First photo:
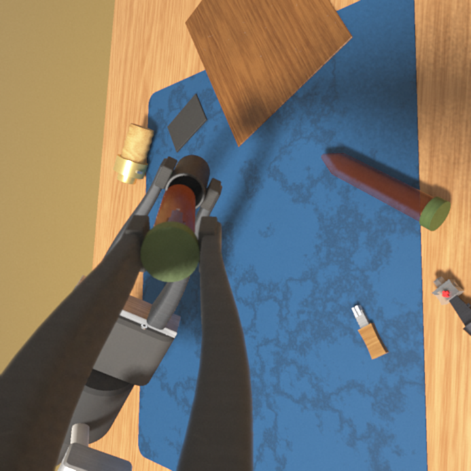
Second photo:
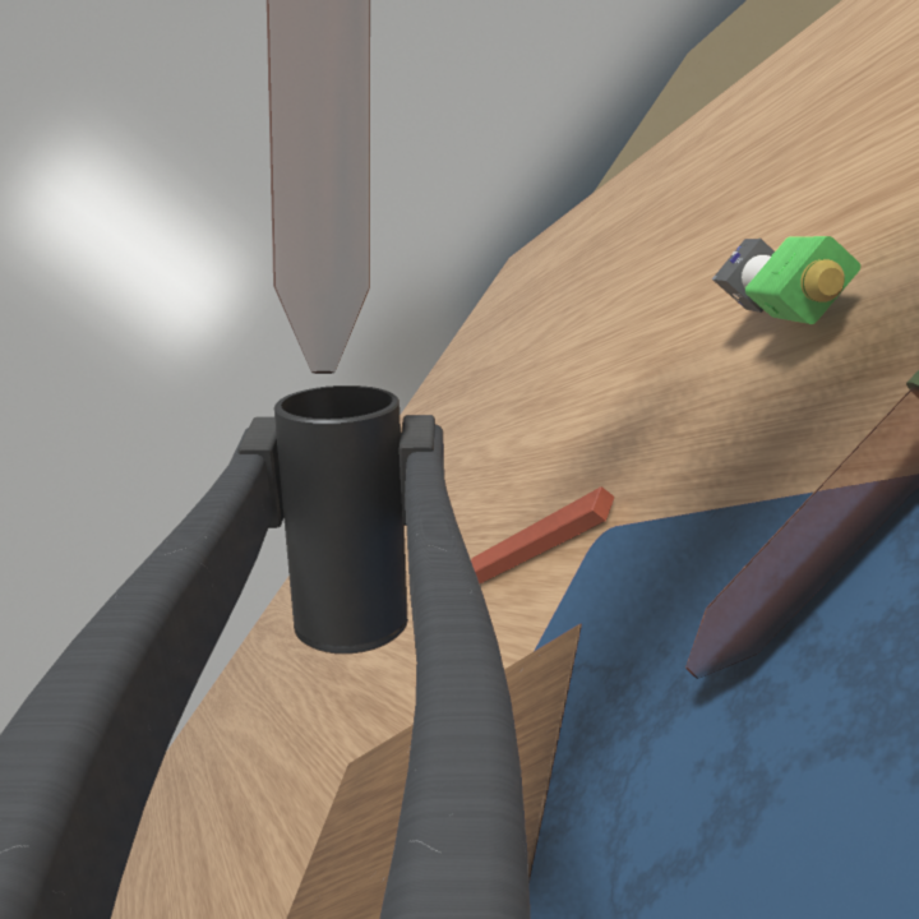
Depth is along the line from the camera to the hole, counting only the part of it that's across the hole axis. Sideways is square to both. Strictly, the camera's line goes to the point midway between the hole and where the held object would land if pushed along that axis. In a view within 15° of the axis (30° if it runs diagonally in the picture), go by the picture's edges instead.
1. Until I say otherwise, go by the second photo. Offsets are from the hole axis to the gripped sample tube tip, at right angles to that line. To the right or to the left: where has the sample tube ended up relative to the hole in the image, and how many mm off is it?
To the left, 2 mm
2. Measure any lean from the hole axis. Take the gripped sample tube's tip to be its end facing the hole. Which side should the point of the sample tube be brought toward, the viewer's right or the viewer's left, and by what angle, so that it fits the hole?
The viewer's right, 3°
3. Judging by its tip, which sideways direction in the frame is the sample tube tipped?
Left
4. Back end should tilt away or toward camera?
toward
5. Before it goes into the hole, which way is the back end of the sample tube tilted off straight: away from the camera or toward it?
The back end is tilted 6° away from the camera.
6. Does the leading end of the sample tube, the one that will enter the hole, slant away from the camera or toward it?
toward
